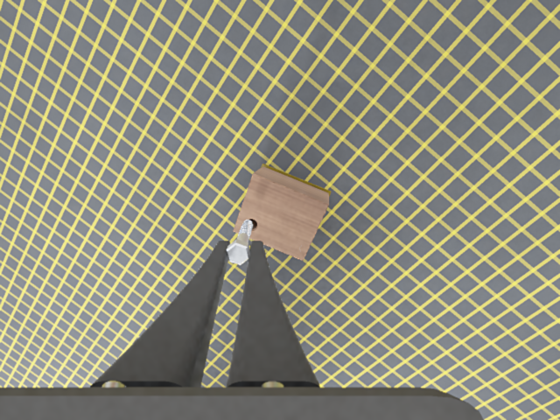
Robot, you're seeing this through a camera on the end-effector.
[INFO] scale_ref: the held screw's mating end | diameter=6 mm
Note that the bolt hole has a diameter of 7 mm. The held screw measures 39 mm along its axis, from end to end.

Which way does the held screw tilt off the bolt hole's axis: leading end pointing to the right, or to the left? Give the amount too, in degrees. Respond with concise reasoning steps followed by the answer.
Leading end at (247, 224)
30 mm back along its center line: (240, 246)
If it were straight, that would be at (230, 246)
The difference has a component of 9.8 px to the right
At about 2.03 px/mm, that's 9.8 / 2.03 = 4.8 mm
Its rear end leans asin(4.8 / 30) = 9° that way, so its leading end points to the left
Answer: Left, 9 deg
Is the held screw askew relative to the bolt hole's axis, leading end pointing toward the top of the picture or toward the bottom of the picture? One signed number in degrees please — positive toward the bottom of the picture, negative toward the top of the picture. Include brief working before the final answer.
Leading end at (247, 224)
30 mm back along its center line: (240, 246)
If it were straight, that would be at (230, 246)
The difference has a component of 0.6 px toward the top of the picture
At about 1.93 px/mm, that's 0.6 / 1.93 = 0.3 mm
Its rear end leans asin(0.3 / 30) = 1° that way, so its leading end points toward the bottom of the picture
Answer: 1
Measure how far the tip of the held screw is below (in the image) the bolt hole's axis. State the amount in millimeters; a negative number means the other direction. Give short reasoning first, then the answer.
Leading end at (247, 224), bolt hole at (251, 224)
Gap along the axis ≈ 8.6 mm
Pushed straight in, it lands at (251, 219)
Its miss has a component of 4.8 px toward the top of the picture
Scale that way ≈ 1.54 px/mm
Offset = 4.8 / 1.54 = 3.1 mm
Answer: -3.1
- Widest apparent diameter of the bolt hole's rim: 11 px
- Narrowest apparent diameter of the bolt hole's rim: 10 px
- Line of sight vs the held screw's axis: 21 deg
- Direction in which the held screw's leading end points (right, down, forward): [0.00, -0.29, 0.96]
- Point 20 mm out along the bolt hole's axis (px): (241, 237)
